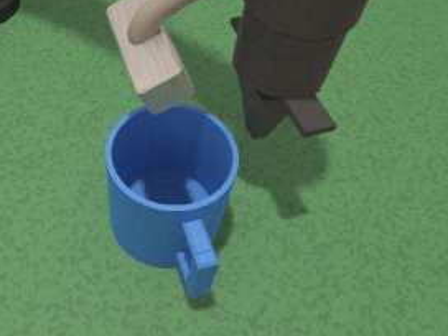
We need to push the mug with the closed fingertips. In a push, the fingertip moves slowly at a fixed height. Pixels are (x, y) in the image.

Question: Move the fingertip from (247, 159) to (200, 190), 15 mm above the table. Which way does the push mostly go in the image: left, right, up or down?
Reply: left

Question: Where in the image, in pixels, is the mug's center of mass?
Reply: (169, 198)

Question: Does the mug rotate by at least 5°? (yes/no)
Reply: no
